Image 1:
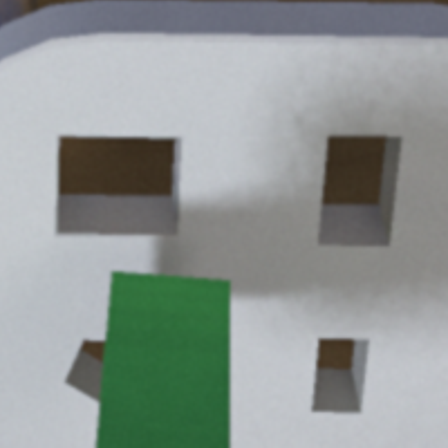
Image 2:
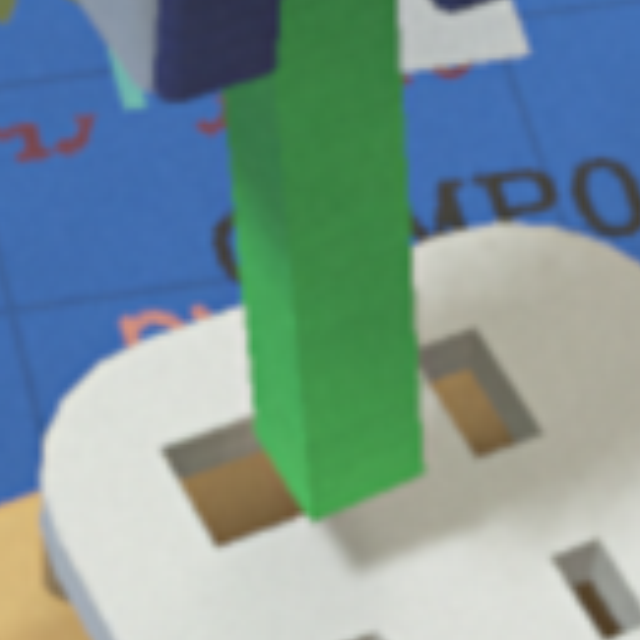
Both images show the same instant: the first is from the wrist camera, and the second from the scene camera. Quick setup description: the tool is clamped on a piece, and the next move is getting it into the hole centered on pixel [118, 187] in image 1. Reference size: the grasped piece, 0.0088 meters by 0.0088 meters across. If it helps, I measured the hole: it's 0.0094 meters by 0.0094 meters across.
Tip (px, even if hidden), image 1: (168, 321)
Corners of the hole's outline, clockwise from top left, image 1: (59, 137), (182, 138), (176, 237), (56, 235)
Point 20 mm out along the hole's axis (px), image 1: (131, 368)
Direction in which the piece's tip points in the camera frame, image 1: [0.14, -0.36, 0.92]
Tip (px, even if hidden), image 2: (339, 457)
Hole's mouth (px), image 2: (247, 475)
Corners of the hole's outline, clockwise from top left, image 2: (158, 447), (276, 405), (335, 504), (216, 548)
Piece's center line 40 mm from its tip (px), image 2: (310, 73)
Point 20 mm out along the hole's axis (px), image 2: (265, 303)
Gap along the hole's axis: 8 mm
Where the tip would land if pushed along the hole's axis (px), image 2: (330, 525)
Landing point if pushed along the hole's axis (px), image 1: (161, 251)

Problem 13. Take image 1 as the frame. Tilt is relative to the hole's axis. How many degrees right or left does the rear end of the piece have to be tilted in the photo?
5° right.

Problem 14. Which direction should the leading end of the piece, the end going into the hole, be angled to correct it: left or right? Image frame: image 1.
left

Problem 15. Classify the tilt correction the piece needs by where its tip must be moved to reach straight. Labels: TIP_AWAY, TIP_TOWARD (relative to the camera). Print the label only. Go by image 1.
TIP_TOWARD

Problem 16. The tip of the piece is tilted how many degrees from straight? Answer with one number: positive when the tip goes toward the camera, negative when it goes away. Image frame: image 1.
-5°

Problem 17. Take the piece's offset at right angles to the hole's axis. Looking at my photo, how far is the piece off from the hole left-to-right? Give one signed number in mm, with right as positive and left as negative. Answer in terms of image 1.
+3 mm

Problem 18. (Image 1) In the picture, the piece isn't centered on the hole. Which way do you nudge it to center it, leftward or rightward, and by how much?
Leftward, 3 mm

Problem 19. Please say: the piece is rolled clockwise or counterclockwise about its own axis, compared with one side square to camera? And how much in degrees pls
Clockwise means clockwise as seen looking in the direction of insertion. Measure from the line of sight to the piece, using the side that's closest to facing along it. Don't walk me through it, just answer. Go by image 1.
0°

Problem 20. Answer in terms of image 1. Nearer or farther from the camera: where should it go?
nearer

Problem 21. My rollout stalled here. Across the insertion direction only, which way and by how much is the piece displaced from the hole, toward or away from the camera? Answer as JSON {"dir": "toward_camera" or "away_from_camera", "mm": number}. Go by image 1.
{"dir": "away_from_camera", "mm": 7}
